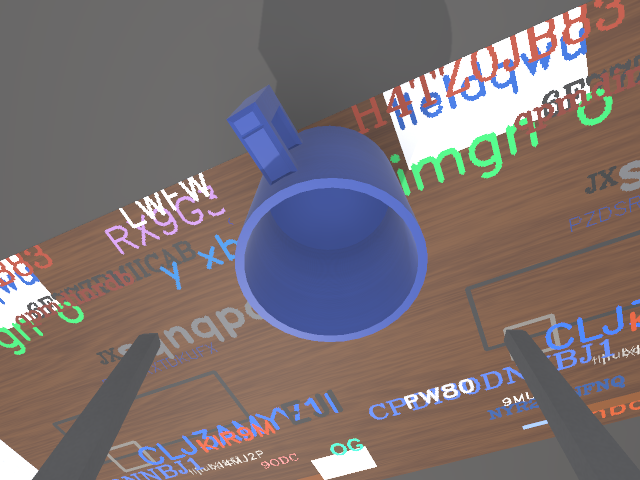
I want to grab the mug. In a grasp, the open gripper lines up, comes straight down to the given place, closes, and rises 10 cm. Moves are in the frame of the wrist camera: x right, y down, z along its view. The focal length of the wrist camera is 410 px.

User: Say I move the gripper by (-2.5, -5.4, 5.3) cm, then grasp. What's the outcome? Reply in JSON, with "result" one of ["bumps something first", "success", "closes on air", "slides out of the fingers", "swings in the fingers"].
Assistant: {"result": "bumps something first"}

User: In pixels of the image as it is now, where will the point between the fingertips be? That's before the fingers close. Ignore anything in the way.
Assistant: (267, 176)

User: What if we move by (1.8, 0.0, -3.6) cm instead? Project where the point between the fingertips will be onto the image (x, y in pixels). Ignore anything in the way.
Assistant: (424, 378)

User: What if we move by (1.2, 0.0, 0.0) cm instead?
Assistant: (372, 336)

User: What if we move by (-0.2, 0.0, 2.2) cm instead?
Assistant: (322, 321)
